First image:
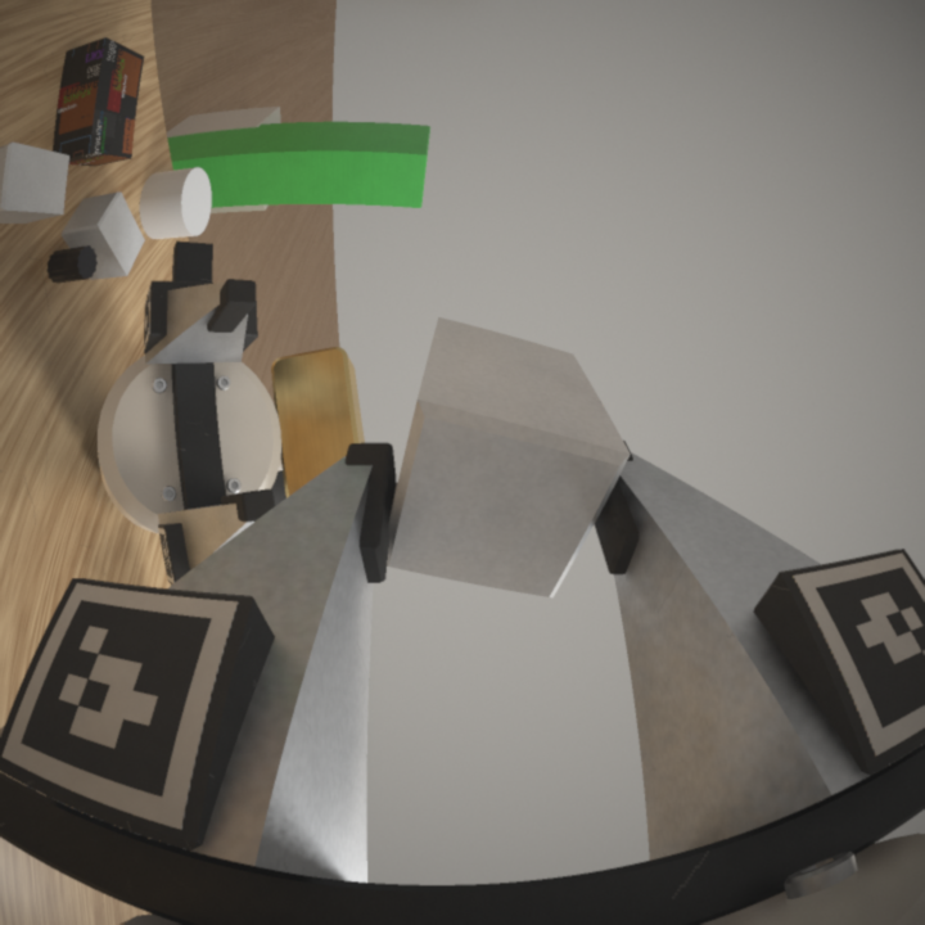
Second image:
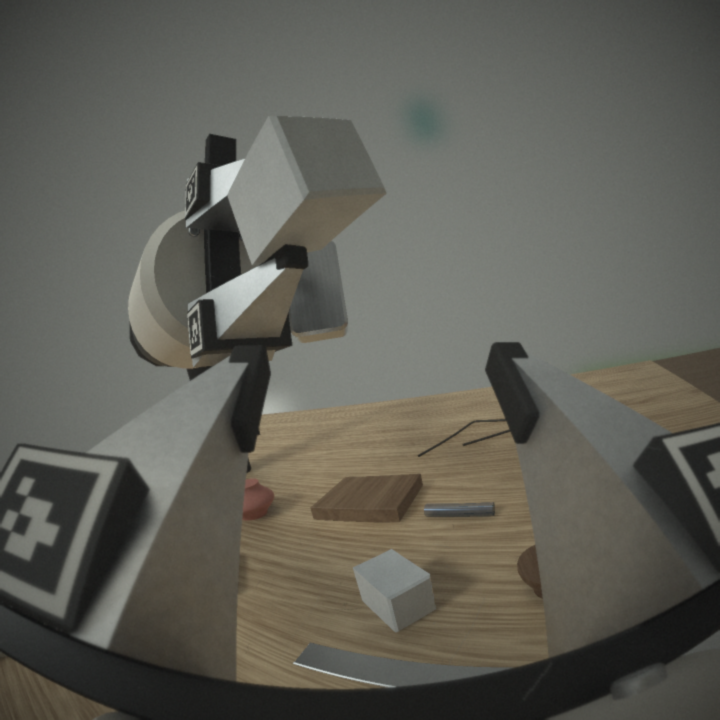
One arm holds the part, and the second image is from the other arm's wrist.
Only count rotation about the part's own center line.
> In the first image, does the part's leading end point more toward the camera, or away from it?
Away

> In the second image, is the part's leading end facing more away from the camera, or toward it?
Toward

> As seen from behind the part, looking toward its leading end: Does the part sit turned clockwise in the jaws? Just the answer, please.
Yes

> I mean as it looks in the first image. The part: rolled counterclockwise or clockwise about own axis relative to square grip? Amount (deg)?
15° clockwise

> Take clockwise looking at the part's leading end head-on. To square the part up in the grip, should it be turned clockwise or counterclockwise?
Clockwise

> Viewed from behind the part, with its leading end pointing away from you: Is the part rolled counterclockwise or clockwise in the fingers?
Clockwise
